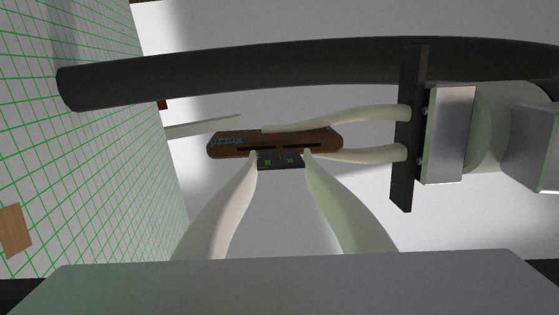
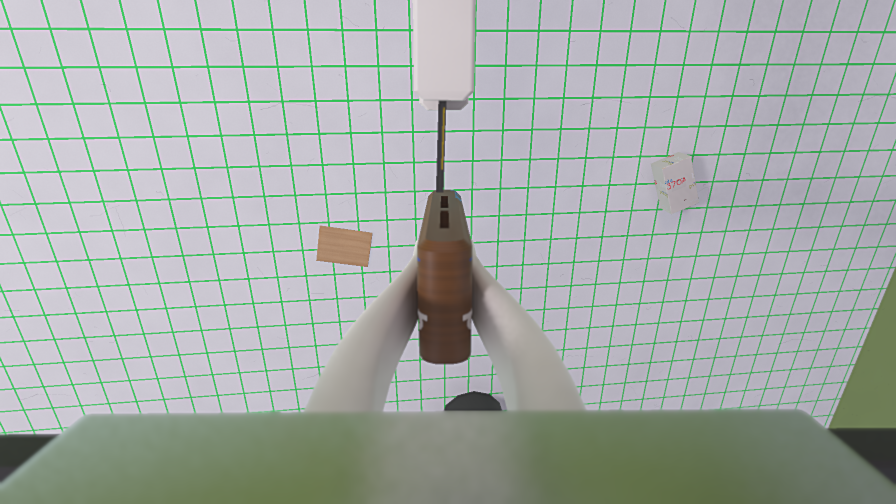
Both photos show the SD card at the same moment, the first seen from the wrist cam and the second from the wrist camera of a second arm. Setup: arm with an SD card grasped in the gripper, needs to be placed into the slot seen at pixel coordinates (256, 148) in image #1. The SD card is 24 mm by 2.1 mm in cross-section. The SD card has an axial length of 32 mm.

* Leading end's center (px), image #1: (277, 151)
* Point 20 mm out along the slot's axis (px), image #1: (256, 157)
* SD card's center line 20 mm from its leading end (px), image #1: (279, 160)
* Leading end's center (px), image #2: (440, 186)
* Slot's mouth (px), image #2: (444, 201)
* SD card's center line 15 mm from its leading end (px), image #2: (441, 134)
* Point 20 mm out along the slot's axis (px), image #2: (444, 138)
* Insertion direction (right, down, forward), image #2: [0.00, 0.96, 0.26]
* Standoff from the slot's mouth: 6 mm
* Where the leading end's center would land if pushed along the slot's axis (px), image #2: (440, 208)
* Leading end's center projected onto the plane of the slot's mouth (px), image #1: (276, 149)

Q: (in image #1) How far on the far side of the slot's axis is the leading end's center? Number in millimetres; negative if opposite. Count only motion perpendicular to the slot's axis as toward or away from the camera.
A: 2

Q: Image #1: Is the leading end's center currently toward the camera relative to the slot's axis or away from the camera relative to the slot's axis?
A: Away

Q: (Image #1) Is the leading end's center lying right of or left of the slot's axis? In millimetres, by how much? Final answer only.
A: 13 mm right

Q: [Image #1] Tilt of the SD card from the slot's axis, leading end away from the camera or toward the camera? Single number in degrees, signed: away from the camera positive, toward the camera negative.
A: 2

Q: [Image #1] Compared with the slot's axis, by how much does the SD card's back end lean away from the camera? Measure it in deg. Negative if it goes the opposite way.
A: -2

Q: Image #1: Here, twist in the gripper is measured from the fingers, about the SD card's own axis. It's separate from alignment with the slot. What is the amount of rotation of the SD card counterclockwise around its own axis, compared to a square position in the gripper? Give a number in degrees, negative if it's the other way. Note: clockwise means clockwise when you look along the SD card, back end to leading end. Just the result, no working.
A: 0

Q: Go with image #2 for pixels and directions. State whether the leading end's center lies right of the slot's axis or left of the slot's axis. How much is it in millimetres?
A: 1 mm left

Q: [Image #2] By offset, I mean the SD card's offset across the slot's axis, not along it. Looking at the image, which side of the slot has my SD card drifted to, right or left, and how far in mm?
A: Left, 1 mm

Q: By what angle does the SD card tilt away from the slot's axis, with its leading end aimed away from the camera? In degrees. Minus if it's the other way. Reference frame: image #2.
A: 0
